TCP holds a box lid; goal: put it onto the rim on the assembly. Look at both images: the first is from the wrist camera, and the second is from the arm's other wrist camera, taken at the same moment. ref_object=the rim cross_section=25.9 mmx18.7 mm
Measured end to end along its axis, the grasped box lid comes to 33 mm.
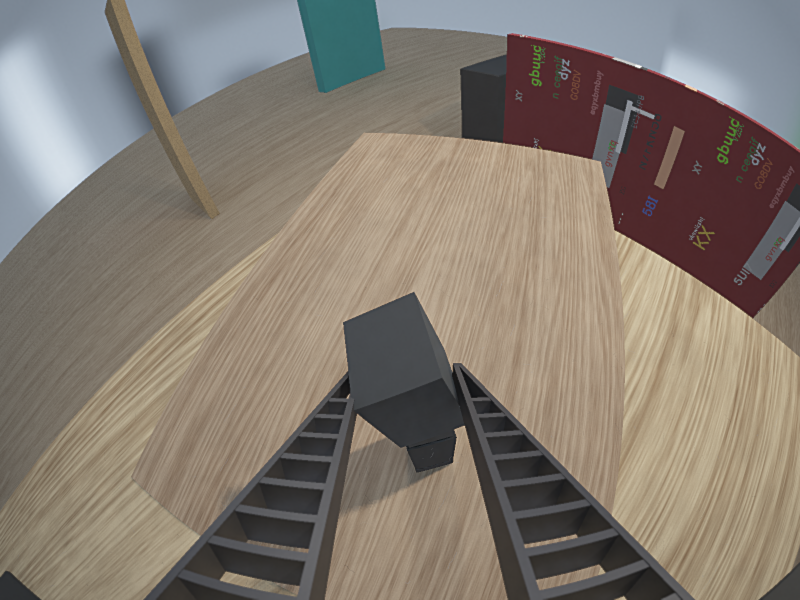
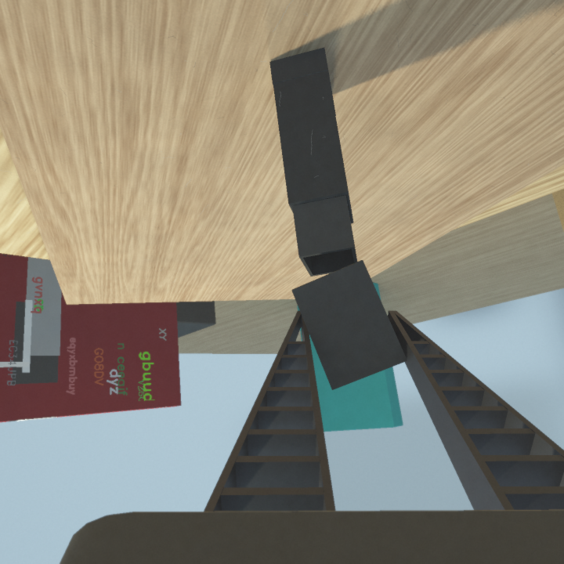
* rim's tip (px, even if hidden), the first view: (420, 397)
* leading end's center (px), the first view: (424, 396)
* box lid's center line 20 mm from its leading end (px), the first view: (403, 370)
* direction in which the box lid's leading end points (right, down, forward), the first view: [0.37, 0.63, 0.69]
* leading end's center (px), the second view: (330, 280)
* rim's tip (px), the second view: (330, 263)
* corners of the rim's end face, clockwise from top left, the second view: (298, 256), (354, 246), (358, 268), (310, 276)
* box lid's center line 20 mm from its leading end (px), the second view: (352, 334)
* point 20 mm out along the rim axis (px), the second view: (338, 317)
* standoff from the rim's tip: 7.1 mm
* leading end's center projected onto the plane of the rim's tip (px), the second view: (327, 261)
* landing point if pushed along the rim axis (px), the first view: (425, 403)
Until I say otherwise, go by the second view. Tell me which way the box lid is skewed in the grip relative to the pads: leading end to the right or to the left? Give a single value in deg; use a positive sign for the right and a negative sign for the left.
-22
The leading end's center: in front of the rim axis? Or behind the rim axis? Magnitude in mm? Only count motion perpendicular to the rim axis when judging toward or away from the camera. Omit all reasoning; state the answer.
2.7 mm in front
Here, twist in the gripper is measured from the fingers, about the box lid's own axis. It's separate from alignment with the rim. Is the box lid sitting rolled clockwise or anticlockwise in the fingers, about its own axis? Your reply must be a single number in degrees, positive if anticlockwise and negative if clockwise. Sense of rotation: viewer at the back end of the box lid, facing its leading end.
12
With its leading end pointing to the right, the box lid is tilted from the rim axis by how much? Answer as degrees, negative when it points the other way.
-14
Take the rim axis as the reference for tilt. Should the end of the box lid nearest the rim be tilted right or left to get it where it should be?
right
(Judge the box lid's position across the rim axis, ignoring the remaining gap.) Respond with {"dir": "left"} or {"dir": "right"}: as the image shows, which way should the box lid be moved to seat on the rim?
{"dir": "right"}
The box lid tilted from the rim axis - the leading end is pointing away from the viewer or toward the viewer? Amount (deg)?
7° toward
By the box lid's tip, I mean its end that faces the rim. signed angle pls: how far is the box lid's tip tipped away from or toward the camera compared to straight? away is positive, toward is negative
-7°
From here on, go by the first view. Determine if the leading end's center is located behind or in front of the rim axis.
in front
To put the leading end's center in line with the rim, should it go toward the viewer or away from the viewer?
away
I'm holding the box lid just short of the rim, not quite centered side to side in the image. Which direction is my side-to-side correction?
Leftward.
